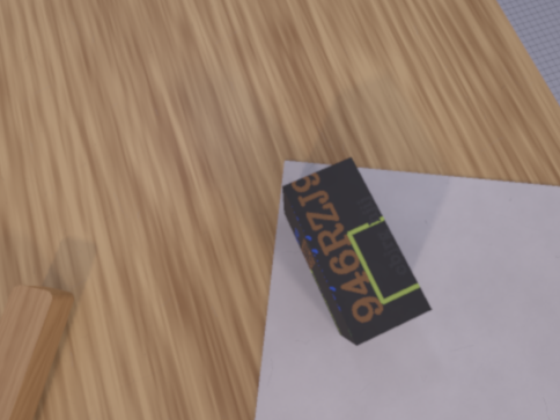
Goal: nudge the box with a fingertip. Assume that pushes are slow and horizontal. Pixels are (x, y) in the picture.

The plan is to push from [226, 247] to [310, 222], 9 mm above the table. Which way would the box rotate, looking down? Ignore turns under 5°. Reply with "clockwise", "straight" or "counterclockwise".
clockwise
